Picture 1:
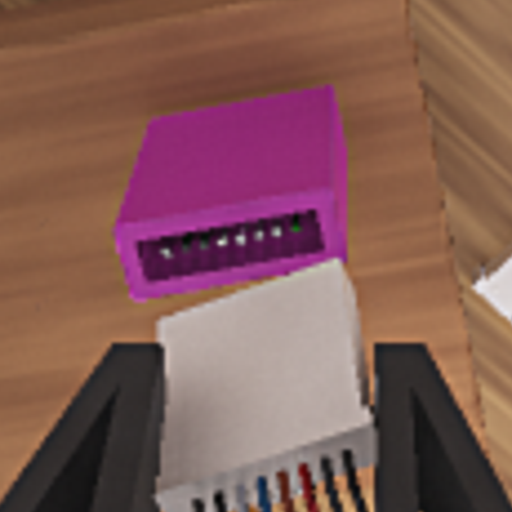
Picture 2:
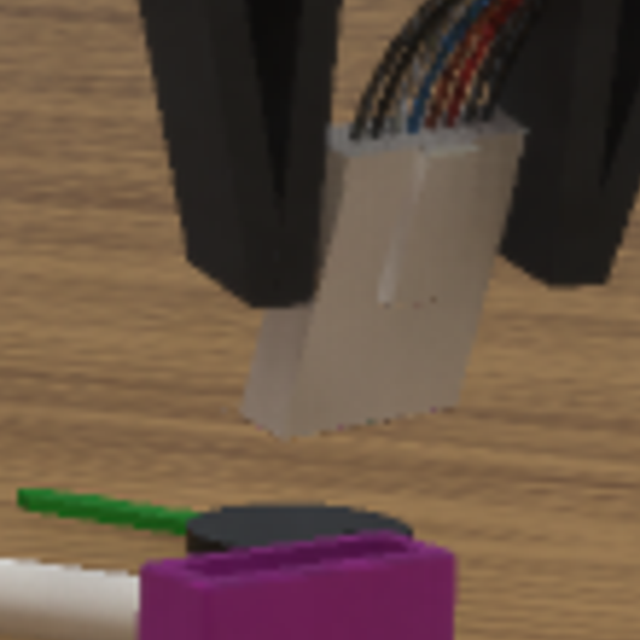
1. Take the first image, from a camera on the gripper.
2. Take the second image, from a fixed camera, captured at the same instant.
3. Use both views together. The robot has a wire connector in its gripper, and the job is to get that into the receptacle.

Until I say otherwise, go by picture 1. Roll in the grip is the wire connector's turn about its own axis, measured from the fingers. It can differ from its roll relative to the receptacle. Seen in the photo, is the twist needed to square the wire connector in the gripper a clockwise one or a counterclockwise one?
It's a clockwise twist.

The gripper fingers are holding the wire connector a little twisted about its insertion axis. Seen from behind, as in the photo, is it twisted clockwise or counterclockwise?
Counterclockwise

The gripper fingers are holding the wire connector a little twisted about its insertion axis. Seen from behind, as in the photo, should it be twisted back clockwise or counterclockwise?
Clockwise

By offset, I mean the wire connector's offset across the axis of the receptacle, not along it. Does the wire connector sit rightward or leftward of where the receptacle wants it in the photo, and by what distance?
Rightward, 3 mm

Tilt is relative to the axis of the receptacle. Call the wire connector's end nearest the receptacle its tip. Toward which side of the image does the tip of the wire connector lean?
Left

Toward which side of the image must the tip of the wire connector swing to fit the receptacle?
Right

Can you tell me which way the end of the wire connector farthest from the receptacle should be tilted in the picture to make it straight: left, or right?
Left

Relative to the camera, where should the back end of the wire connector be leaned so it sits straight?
Toward the camera

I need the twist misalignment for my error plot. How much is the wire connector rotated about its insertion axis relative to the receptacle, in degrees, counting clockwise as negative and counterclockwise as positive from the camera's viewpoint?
10°

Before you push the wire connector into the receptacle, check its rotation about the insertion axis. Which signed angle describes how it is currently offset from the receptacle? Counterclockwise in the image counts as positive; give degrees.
+10°
